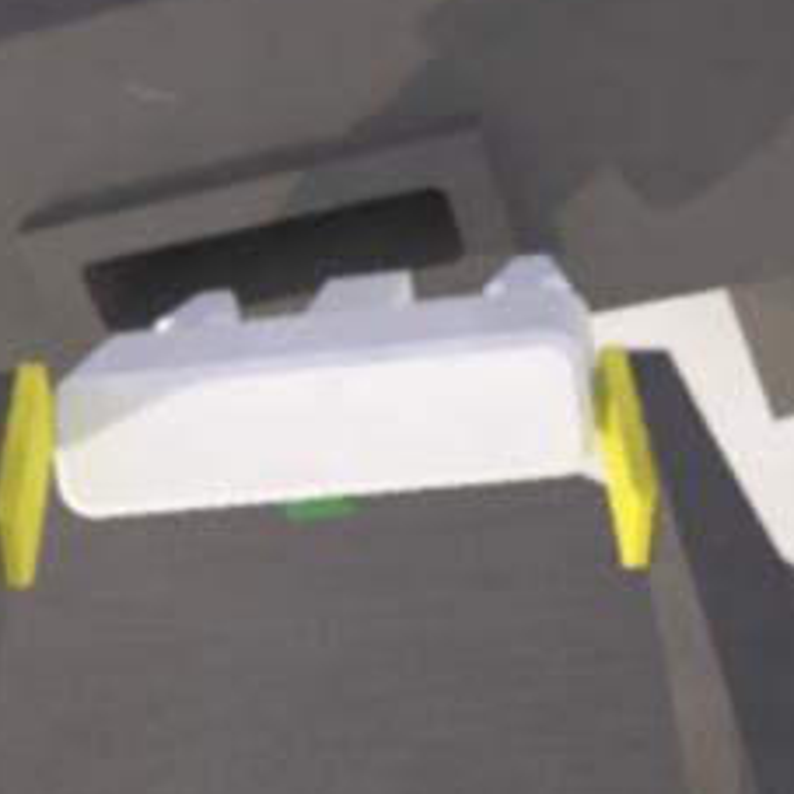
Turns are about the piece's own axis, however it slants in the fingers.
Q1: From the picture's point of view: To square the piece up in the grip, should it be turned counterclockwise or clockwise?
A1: clockwise
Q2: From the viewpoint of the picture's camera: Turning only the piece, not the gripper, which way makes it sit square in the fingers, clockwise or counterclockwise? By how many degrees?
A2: 7° clockwise
